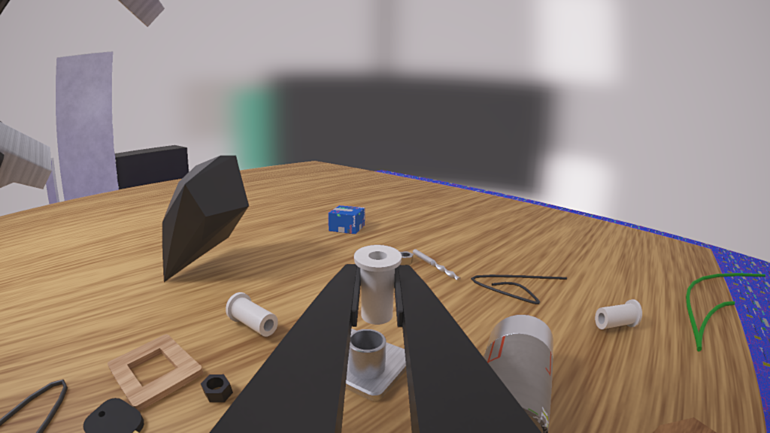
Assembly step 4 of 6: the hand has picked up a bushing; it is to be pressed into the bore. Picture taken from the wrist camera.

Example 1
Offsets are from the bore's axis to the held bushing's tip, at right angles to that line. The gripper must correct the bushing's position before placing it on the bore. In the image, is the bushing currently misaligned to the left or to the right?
To the right

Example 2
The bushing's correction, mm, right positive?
-4.5 mm

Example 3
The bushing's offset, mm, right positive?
4.5 mm

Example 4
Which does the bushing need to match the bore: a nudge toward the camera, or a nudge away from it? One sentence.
It needs a nudge toward the camera.

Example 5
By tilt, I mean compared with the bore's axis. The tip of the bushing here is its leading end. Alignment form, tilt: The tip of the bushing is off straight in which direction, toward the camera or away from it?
The tip is off straight by 4° away from the camera.

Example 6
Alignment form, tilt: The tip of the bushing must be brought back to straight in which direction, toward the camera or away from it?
The tip must be brought back 4° toward the camera.
